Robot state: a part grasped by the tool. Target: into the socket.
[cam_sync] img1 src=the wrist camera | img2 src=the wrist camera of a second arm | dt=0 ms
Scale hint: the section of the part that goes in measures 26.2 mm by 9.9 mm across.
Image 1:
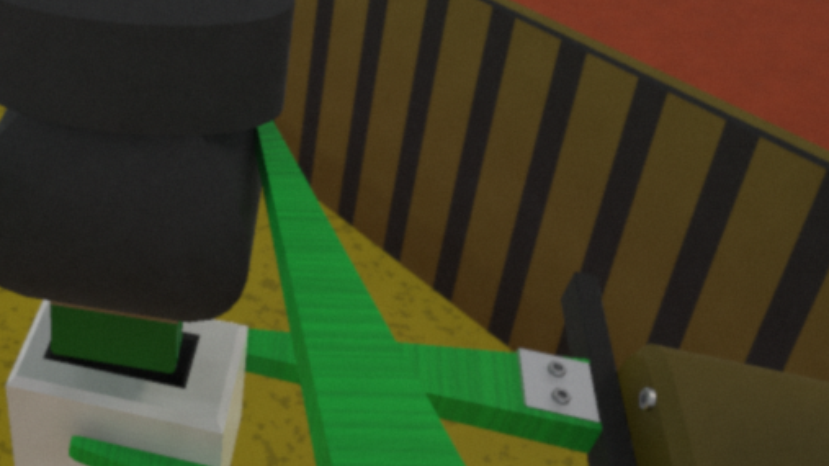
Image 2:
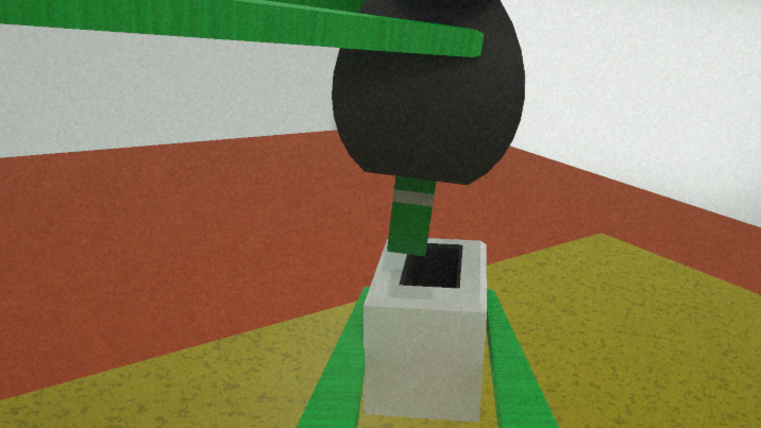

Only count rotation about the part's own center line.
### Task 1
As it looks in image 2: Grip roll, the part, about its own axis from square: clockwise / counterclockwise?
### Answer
Clockwise

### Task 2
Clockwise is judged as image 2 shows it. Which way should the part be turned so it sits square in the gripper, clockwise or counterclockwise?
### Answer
Counterclockwise

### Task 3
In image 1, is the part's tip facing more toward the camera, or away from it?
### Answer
Away

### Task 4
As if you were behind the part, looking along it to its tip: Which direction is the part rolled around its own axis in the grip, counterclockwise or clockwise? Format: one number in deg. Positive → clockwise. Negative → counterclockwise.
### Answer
11

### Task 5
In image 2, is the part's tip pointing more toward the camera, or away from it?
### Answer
Away

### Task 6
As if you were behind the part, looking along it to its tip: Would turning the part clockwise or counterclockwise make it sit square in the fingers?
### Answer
Counterclockwise
